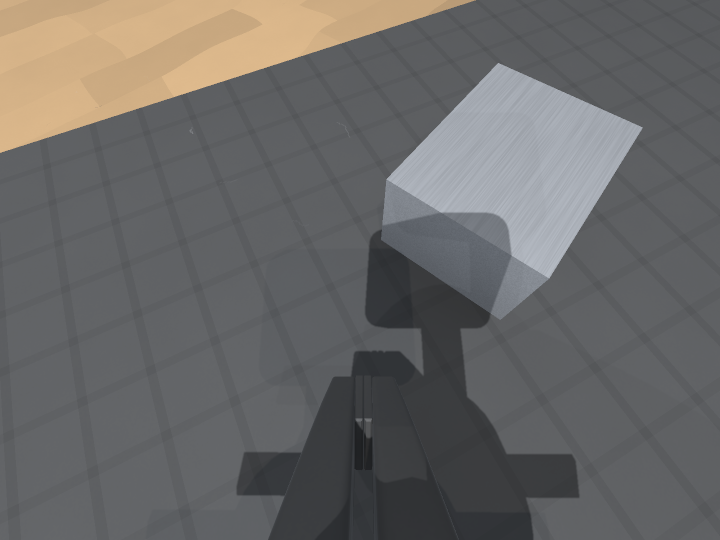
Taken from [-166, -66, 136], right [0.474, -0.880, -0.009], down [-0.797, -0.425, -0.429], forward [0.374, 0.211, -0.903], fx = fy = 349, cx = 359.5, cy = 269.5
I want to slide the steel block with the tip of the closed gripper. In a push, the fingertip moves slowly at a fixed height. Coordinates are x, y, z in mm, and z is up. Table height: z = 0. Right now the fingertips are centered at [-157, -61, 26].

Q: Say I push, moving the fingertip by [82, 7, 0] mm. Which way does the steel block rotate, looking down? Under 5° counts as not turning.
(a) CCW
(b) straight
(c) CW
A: c

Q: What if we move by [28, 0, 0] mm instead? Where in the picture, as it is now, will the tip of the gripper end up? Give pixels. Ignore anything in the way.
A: [404, 316]

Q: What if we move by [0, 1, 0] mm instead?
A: [361, 396]

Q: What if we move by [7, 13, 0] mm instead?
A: [337, 356]
